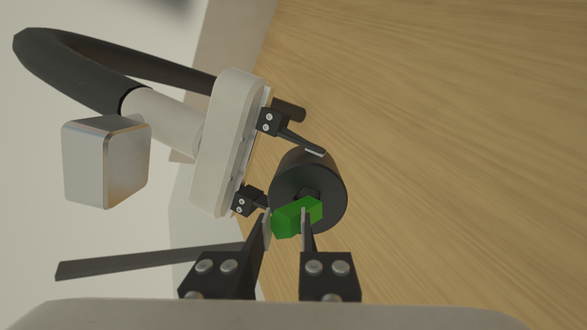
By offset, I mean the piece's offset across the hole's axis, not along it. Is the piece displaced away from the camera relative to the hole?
Yes

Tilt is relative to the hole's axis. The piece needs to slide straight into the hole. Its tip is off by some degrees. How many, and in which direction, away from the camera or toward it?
11 degrees, away from the camera.

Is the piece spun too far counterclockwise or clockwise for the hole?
Counterclockwise

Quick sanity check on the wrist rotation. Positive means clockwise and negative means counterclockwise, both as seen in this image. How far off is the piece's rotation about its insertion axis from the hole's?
-8°

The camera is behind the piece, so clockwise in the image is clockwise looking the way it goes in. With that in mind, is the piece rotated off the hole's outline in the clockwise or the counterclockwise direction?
It's rotated off in the counterclockwise direction.

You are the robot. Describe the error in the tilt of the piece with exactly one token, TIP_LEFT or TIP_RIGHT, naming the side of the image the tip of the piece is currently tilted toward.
TIP_RIGHT

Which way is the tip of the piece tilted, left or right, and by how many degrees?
Right, 31 degrees

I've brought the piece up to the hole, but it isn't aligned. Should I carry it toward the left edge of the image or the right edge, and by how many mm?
The left edge, 3 mm

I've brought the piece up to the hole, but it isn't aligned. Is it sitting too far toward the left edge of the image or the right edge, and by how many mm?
The right edge, 3 mm

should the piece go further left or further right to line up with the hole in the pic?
further left
